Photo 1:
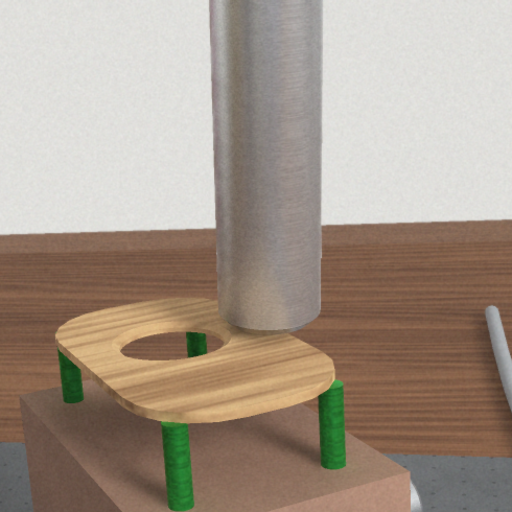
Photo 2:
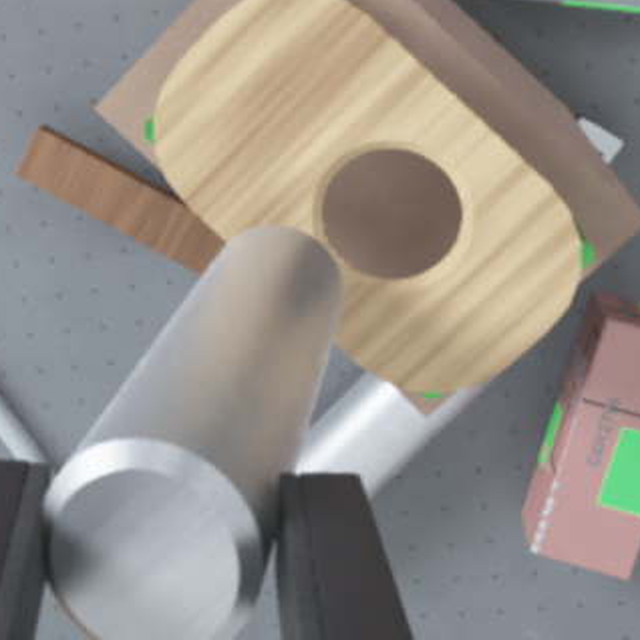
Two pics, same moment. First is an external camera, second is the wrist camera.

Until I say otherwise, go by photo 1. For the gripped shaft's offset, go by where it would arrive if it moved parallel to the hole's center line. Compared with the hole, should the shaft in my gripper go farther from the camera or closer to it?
It should go closer to the camera.

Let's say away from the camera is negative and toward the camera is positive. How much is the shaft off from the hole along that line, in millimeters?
-4.3 mm

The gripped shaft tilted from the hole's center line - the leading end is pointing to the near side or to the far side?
Far side

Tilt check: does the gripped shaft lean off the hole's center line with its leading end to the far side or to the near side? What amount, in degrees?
6.2 degrees to the far side

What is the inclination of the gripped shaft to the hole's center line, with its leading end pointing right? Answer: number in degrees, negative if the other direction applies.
-2.0

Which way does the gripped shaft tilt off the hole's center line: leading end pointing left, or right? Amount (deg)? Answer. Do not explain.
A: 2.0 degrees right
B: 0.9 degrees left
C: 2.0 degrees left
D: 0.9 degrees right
C

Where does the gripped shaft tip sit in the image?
[269, 317]

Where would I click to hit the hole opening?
[171, 339]

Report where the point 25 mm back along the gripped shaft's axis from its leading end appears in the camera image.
[268, 209]

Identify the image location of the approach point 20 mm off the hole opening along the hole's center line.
[164, 251]

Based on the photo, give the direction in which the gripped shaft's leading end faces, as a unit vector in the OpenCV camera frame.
[0.05, 0.92, 0.39]

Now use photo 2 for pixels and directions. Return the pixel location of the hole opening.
[391, 217]

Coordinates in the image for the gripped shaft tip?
[277, 287]

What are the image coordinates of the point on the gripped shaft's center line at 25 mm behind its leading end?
[253, 336]

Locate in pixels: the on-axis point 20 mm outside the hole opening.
[394, 260]

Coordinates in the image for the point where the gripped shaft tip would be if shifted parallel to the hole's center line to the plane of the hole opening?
[278, 282]

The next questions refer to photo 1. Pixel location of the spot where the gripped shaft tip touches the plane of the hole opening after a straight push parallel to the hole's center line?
[269, 327]

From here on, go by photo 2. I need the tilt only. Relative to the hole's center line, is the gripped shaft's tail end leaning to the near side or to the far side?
Near side

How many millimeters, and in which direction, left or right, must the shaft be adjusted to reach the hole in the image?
17.9 mm, right

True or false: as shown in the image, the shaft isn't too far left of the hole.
False
